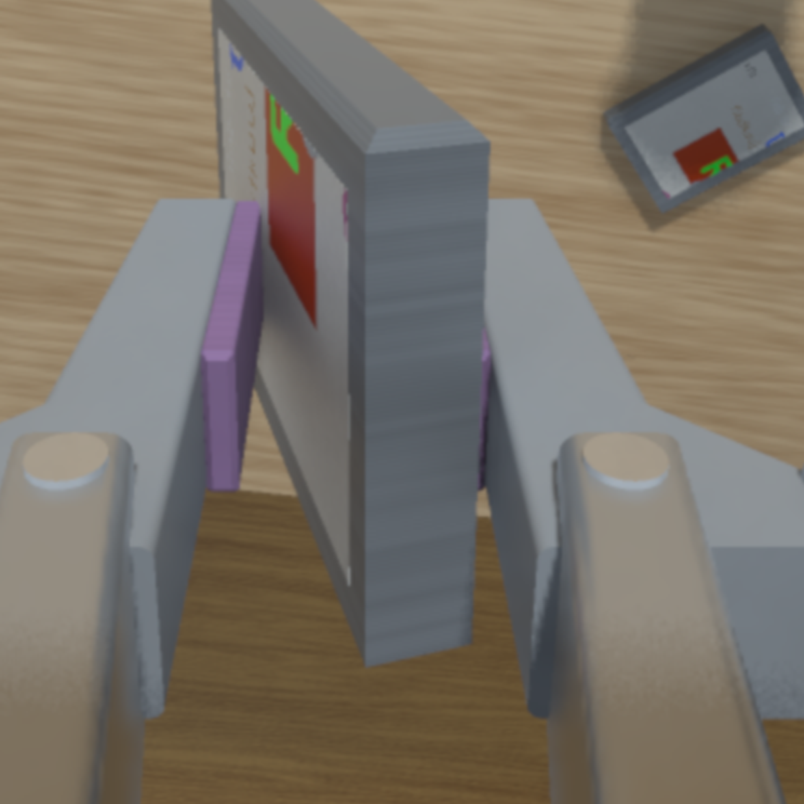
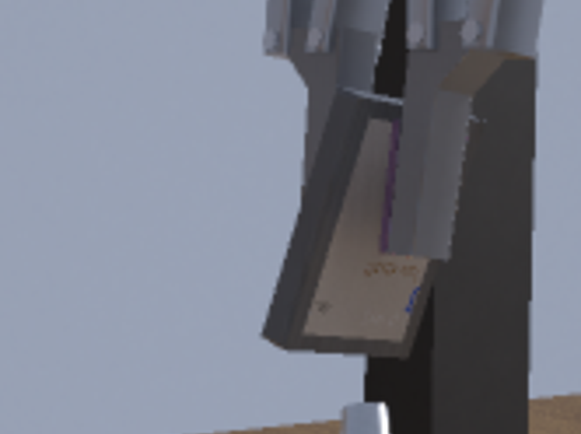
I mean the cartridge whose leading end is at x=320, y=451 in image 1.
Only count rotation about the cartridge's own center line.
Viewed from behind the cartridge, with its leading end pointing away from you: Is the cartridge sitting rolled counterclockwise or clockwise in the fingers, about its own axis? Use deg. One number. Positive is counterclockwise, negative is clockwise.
16
